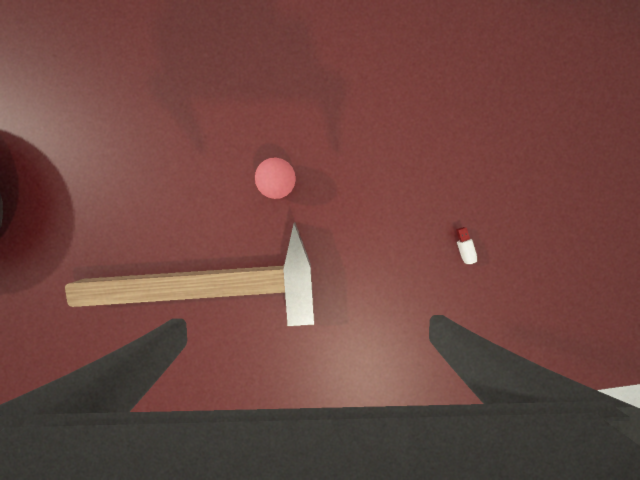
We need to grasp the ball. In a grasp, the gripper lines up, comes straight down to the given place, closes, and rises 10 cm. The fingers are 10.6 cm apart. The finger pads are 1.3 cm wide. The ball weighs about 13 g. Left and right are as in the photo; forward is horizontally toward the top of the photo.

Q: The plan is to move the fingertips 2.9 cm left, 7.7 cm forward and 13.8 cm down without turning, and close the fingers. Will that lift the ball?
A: Yes

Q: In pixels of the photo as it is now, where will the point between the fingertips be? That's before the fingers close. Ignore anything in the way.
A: (274, 178)

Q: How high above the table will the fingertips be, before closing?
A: 1.9 cm
